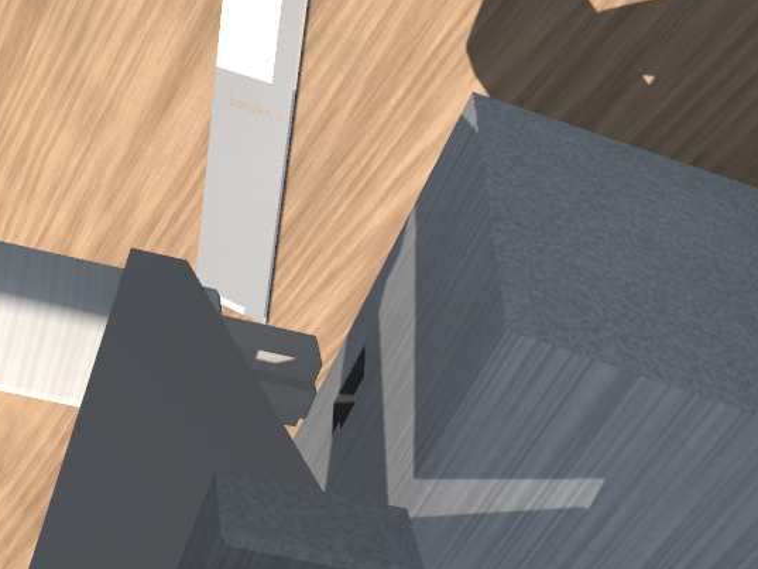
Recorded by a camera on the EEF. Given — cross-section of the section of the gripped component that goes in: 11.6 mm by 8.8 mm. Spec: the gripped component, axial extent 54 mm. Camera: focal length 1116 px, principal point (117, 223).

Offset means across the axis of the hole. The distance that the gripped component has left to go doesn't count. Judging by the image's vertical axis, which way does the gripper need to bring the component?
Up

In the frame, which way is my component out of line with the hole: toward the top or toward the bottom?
bottom

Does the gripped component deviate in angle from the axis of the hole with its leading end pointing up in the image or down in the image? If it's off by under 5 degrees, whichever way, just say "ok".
up

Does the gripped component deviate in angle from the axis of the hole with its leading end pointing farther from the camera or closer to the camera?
farther

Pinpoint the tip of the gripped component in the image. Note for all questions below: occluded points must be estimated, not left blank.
(306, 381)

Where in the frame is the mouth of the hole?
(348, 390)

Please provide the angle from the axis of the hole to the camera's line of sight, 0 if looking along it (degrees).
77 degrees

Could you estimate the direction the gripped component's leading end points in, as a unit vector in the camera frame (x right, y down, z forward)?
[0.97, 0.22, 0.10]

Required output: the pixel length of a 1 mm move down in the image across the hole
7.0

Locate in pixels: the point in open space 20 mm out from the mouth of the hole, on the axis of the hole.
(216, 344)

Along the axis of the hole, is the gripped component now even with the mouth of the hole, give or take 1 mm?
no

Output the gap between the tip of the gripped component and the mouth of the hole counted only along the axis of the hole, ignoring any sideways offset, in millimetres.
6.1 mm

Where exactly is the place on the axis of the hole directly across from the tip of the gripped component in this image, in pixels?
(308, 376)

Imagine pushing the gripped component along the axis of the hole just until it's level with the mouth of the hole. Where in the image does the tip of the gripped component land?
(347, 395)
